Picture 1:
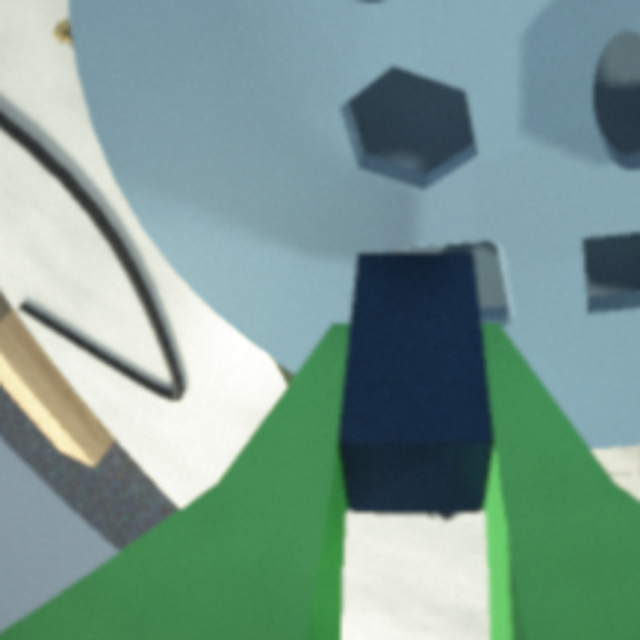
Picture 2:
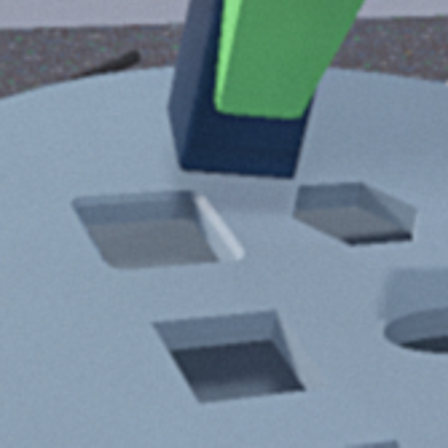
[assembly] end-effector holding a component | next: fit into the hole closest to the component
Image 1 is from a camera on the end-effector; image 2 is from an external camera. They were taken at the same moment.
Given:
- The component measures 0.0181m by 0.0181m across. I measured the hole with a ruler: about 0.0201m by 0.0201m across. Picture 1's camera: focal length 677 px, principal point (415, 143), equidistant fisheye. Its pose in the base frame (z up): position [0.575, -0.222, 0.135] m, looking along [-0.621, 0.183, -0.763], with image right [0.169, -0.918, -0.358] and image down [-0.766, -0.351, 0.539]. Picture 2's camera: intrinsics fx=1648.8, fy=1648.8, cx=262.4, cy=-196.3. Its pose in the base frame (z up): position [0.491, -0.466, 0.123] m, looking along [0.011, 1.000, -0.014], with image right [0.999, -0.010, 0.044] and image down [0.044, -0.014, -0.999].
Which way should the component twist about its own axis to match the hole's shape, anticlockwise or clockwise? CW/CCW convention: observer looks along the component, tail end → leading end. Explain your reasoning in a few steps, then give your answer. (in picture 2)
Across its leading end, its midline runs from (174, 139) to (282, 148)
Matched to the hole, that would run from (177, 146) to (279, 141)
So it's rolled about 12° clockwise
=> anticlockwise
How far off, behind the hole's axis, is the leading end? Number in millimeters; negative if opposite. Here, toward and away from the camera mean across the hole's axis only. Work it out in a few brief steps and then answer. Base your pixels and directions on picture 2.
Picture 2: leading end at (229, 143), hole at (156, 227)
Picture 1: leading end at (415, 293), hole at (449, 289)
Let g be the gap along the axis, d the offset away from picture 2's camera, and s the offset to the right in picture 2
s ≈ 9.2 mm
In picture 2 it looks 13.9 mm out along the axis: 0.88 g + 0.47 d - 0.01 s = 13.9
In picture 1 it looks -5.3 mm across the axis (right is positive): -0.99 d + 0.15 s = -5.3
Solving: g = 12.3 mm, d = 6.7 mm
=> 6.7
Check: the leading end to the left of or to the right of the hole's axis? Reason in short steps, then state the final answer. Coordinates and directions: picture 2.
Leading end at (229, 143), hole at (156, 227)
Gap along the axis ≈ 12.2 mm
Pushed straight in, it lands at (218, 215)
Its miss has a component of 59.7 px to the right
Scale that way ≈ 6.46 px/mm
Offset = 59.7 / 6.46 = 9.2 mm
=> right
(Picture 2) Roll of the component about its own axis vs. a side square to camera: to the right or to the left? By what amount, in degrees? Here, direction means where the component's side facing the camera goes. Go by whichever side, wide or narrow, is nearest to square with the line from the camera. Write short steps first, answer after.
Across its leading end, its midline runs from (174, 139) to (282, 148)
Square to the camera, that would run from (175, 131) to (283, 156)
So it's rolled about 15° to the right
=> 15° right
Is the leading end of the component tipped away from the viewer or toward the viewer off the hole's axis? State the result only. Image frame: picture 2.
away
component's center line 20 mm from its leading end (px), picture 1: (415, 389)
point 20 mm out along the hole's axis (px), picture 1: (438, 373)
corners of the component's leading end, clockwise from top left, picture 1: (359, 252), (472, 252), (466, 330), (364, 330)
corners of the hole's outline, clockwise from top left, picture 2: (74, 200), (194, 192), (241, 256), (113, 267)
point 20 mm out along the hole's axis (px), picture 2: (173, 107)
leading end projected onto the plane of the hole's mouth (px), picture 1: (424, 244)
